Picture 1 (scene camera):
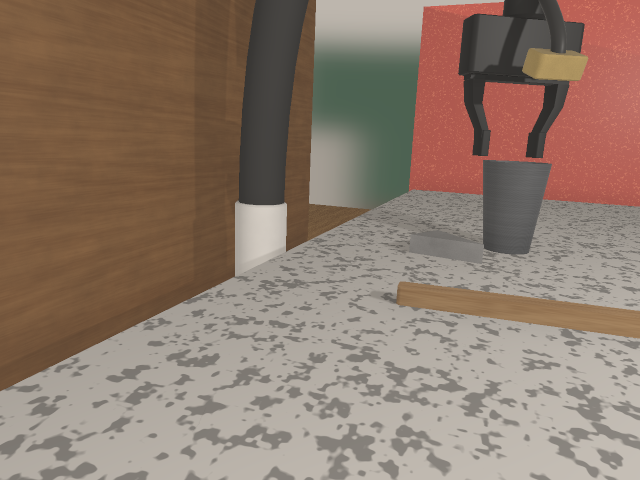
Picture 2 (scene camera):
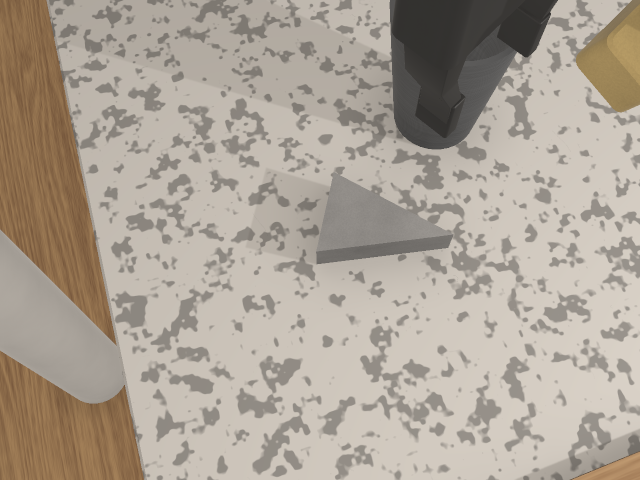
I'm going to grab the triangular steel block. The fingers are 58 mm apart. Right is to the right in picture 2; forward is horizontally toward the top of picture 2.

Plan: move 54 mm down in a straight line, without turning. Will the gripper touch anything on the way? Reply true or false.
true
